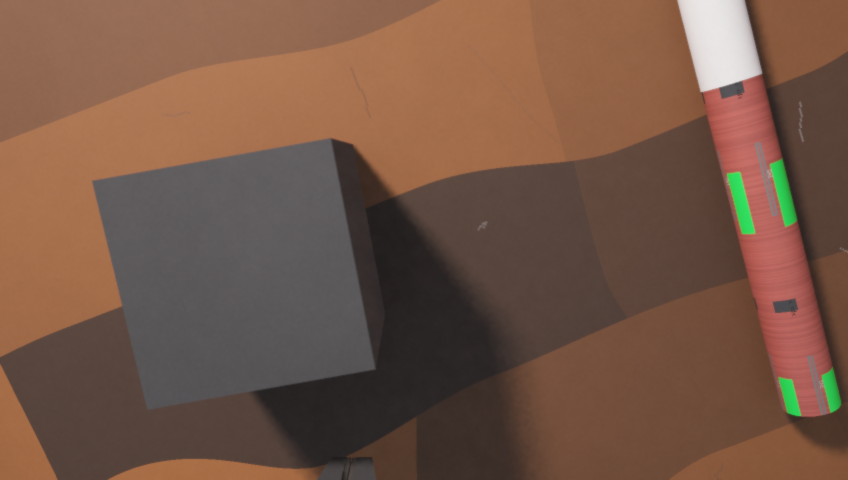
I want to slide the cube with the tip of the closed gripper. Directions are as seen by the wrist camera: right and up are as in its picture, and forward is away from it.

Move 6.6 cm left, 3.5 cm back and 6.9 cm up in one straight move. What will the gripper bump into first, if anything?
The cube
